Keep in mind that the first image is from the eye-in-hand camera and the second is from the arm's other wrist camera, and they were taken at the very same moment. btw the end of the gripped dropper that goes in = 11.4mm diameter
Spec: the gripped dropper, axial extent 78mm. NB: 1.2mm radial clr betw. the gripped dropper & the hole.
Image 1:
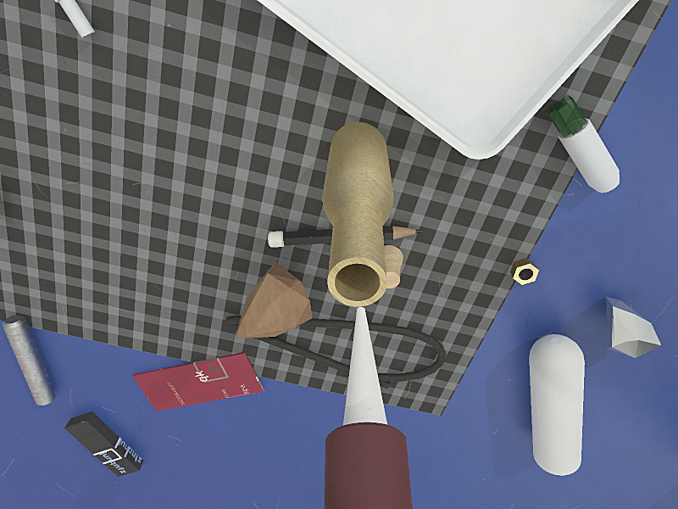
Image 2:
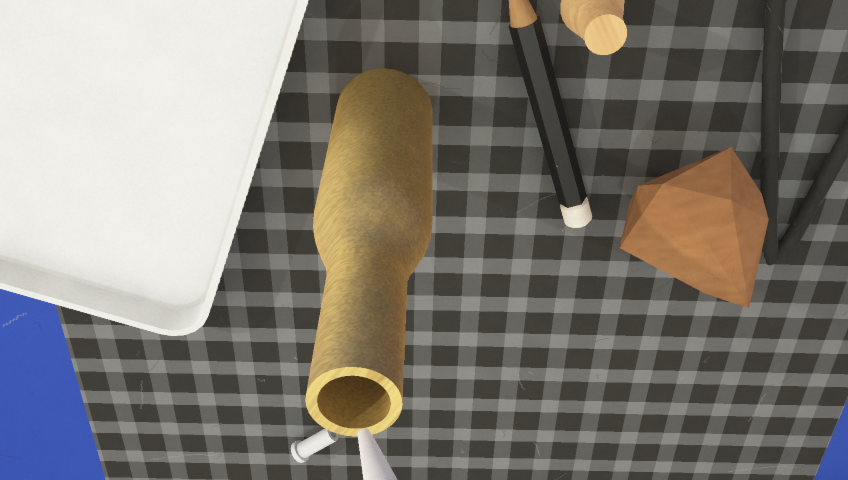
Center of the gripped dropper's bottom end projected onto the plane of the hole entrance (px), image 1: [360, 290]
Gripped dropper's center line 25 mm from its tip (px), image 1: [363, 390]
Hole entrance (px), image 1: [357, 282]
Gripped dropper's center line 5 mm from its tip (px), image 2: [370, 452]
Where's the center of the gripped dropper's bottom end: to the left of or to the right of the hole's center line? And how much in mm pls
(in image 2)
2 mm right
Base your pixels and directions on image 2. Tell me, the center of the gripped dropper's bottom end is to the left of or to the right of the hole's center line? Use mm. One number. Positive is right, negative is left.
+2
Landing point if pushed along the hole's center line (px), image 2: [367, 395]
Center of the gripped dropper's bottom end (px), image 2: [363, 433]
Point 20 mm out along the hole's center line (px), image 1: [356, 325]
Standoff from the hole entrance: 9 mm
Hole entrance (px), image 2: [354, 402]
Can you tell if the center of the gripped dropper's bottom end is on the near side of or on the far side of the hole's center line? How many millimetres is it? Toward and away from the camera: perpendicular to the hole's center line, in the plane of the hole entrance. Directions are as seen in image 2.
2 mm to the near side
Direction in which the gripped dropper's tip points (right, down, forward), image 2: [-0.27, -0.45, 0.85]
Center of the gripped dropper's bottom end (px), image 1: [360, 309]
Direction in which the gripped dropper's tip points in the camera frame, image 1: [0.00, -0.75, 0.66]
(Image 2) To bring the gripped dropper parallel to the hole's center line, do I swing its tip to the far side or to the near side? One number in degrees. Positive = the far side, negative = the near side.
-8
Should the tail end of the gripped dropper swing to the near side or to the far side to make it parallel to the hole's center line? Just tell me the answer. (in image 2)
Far side
